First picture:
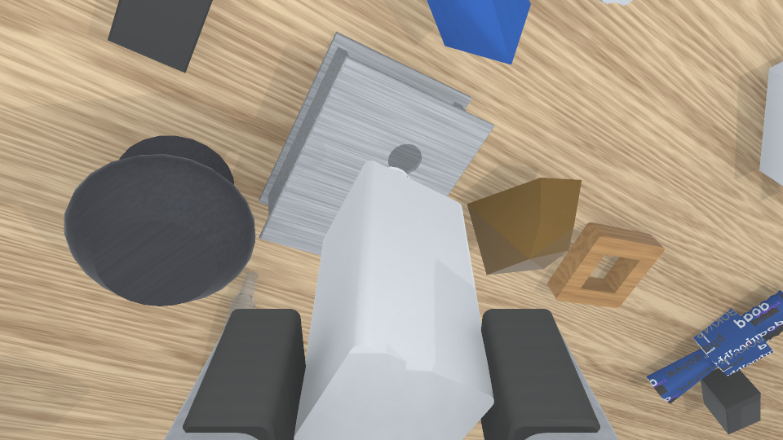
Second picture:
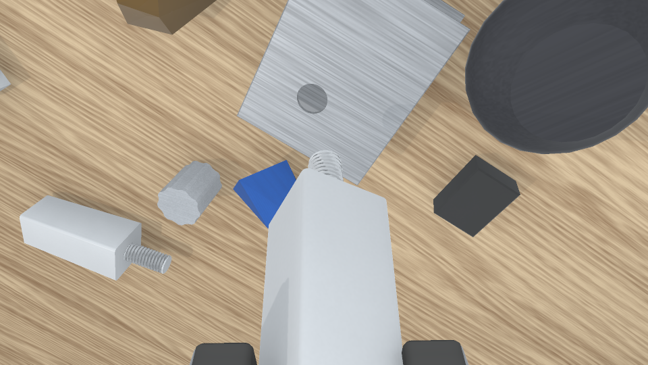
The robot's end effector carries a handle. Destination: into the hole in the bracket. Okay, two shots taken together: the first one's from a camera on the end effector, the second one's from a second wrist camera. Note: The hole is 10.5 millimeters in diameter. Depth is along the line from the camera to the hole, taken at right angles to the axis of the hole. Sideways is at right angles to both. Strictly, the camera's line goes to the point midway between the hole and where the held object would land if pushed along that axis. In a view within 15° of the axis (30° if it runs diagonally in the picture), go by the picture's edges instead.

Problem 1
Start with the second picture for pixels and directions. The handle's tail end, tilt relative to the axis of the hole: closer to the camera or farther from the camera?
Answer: Farther
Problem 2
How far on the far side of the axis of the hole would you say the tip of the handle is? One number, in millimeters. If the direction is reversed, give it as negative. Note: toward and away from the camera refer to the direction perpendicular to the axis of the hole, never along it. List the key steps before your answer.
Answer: The second picture: tip at [325, 163], hole at [312, 99]
The first picture: tip at [391, 184], hole at [405, 159]
Let g be the gap along the axis, d the offset away from the second picture's camera, and s the offset to the right in the second picture
s ≈ 12.7 mm
In the second picture it looks 13.1 mm out along the axis: 0.42 g + 0.9 d - 0.1 s = 13.1
In the first picture it looks 4.2 mm out along the axis: 0.54 g - 0.56 d - 0.63 s = 4.2
Solving: g = 26.4 mm, d = 3.7 mm
Final answer: 3.7
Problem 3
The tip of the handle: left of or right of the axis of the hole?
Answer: Right
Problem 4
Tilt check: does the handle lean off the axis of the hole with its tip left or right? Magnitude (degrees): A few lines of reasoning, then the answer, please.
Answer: Tip at [325, 163]
50 mm back along its center line: [327, 316]
If it were straight, that would be at [273, 289]
The difference has a component of 63.0 px right
At about 5.09 px/mm, that's 63.0 / 5.09 = 12.4 mm
Its tail end leans asin(12.4 / 50) = 14° that way, so its tip points left
Final answer: Left, 14°
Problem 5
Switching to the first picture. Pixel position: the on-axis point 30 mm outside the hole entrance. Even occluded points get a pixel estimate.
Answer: [431, 217]
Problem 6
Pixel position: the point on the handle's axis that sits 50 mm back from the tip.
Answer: [391, 310]
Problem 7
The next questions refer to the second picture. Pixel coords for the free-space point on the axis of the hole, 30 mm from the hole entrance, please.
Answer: [287, 137]
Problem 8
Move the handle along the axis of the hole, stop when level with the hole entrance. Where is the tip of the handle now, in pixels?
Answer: [340, 125]
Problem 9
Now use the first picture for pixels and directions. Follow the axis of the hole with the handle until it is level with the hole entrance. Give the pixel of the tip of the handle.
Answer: [372, 136]
